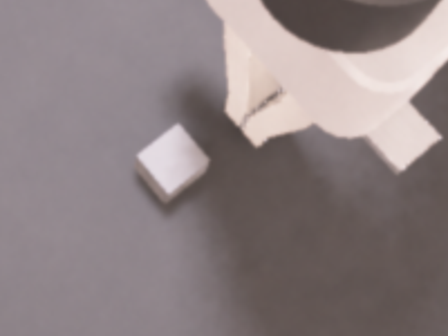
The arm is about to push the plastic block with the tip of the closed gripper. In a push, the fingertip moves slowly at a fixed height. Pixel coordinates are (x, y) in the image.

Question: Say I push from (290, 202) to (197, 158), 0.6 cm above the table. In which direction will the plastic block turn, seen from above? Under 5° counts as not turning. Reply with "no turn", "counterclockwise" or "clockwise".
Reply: counterclockwise

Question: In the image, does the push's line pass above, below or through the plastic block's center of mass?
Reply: Above it

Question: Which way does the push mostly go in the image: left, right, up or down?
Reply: left
